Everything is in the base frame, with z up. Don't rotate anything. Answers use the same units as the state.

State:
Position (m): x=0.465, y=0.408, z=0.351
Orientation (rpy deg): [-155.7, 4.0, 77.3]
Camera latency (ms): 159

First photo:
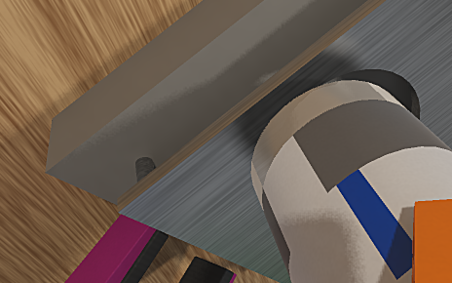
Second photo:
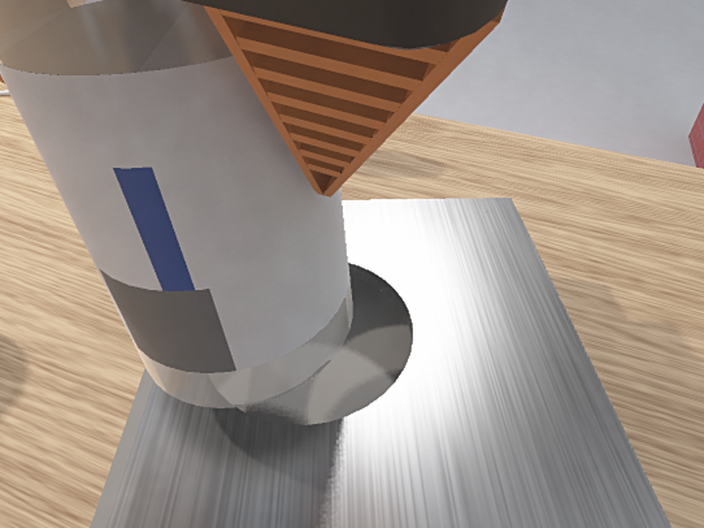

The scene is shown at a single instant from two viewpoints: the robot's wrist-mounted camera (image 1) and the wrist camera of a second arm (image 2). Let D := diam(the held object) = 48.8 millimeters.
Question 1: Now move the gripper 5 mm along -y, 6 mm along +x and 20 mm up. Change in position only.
x=0.006, y=-0.005, z=0.020
